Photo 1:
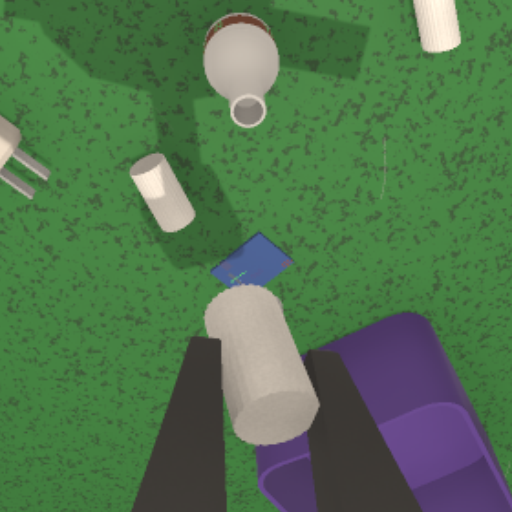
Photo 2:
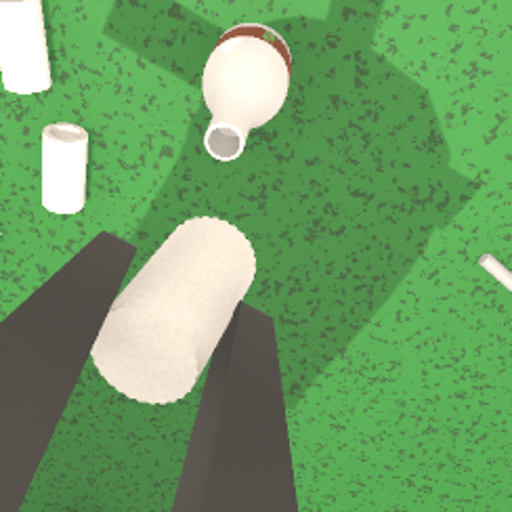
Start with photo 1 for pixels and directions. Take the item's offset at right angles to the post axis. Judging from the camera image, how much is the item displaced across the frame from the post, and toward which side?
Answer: 7 mm toward the left

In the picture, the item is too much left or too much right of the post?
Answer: Too much left

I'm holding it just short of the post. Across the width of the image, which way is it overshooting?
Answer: To the left.

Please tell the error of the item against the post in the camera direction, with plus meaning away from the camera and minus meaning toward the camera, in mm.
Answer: +15 mm

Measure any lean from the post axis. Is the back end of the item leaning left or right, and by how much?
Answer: Right, 10°

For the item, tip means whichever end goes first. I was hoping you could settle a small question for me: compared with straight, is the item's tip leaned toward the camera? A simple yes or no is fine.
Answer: Yes

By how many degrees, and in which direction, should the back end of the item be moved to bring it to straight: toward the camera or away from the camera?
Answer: 3°, toward the camera

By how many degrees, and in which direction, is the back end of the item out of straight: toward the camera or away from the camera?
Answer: 3°, away from the camera
